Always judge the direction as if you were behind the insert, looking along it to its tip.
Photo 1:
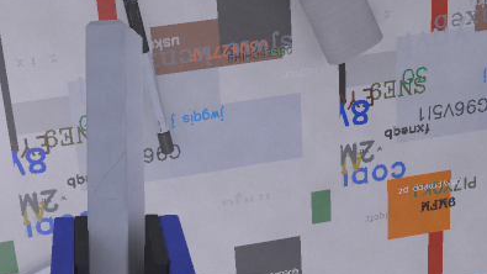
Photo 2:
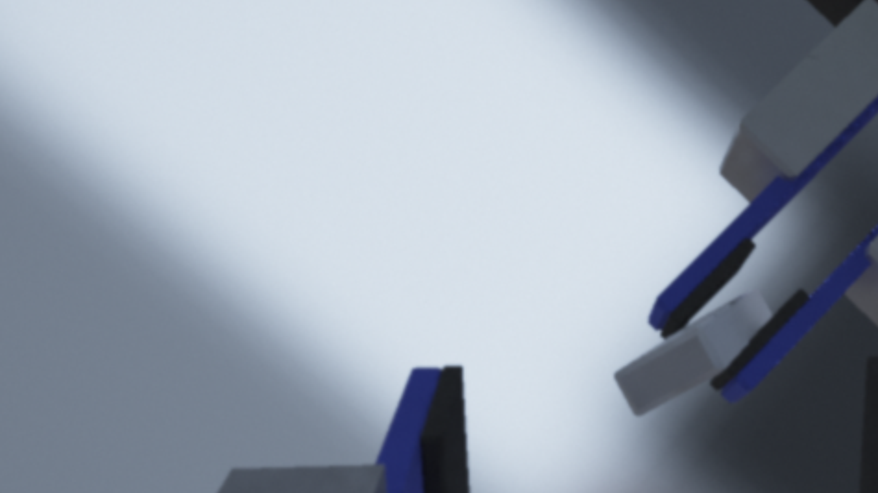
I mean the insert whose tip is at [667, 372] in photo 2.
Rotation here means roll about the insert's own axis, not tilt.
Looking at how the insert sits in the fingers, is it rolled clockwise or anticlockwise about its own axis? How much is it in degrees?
Anticlockwise, 17°
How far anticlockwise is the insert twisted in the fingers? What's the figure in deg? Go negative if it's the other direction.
17
